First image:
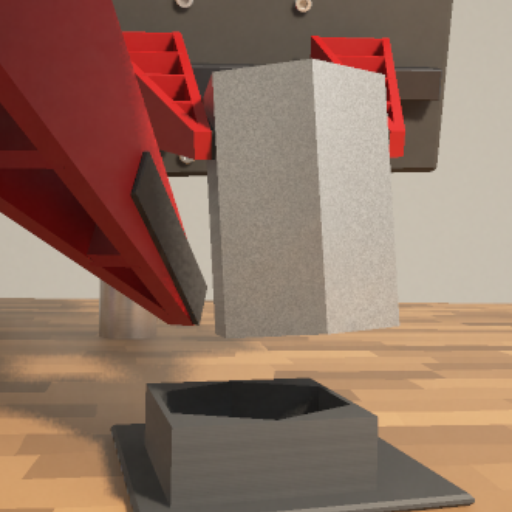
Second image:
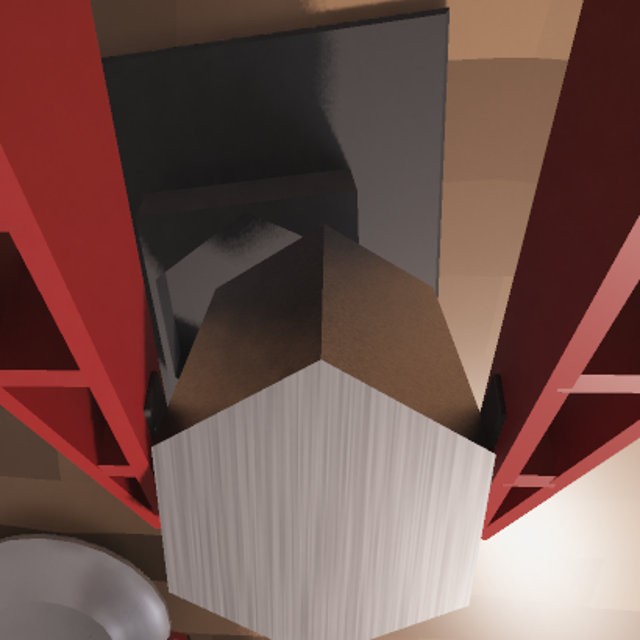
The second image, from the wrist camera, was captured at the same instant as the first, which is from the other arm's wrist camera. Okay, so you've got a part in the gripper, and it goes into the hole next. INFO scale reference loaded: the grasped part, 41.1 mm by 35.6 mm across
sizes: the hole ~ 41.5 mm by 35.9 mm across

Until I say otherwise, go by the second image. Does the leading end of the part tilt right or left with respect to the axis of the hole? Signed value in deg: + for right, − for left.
4
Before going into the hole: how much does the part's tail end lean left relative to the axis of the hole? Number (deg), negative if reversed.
4
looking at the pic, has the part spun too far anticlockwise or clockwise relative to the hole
clockwise
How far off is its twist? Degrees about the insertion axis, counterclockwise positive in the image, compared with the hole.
-5
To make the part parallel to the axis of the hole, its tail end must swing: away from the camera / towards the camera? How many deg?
away, 4°
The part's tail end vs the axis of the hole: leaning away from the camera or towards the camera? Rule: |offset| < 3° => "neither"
towards
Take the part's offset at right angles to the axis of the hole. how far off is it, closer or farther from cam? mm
closer, 1 mm
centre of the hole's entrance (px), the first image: [252, 398]
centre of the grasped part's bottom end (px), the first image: [304, 330]
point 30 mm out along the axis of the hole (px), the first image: [255, 253]
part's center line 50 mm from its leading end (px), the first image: [291, 96]
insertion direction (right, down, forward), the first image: [-0.03, 1.00, 0.02]
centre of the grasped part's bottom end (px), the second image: [321, 346]
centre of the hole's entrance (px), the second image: [258, 321]
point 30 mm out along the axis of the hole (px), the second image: [255, 404]
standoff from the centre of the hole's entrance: 14 mm
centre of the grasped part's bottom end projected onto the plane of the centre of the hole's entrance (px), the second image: [317, 312]
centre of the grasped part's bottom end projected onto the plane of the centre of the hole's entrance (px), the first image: [303, 395]
